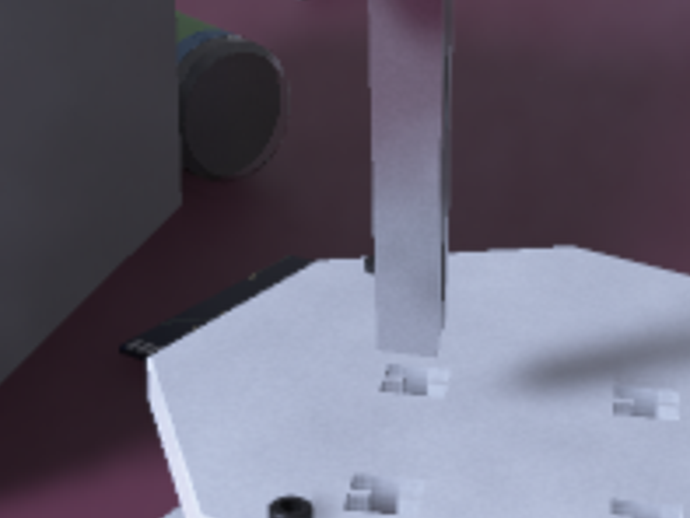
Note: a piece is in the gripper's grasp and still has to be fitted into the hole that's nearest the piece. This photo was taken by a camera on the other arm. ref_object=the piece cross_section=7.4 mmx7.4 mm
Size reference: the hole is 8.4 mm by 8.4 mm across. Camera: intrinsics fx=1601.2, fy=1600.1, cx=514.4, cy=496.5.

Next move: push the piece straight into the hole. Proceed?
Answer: No. Tilt the piece's top 19 degrees away from the camera, pivoting on its tip. Turn it 3 degrees counterclockwise, as seen from its top. Shift the piece 0.8 mm right and 9.6 mm away from the camera. Then guide it straight in.

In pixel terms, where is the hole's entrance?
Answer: (415, 380)

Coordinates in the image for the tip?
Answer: (412, 335)

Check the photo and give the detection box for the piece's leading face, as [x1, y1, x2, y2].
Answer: [377, 311, 445, 359]

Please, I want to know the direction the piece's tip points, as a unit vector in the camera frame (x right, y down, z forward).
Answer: [-0.05, 0.65, 0.76]

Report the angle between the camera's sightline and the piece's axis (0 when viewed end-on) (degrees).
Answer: 46 degrees

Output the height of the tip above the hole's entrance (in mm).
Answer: 10.8 mm

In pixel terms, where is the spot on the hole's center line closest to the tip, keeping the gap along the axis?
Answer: (419, 304)

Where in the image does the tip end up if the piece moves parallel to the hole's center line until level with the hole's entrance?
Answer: (408, 413)
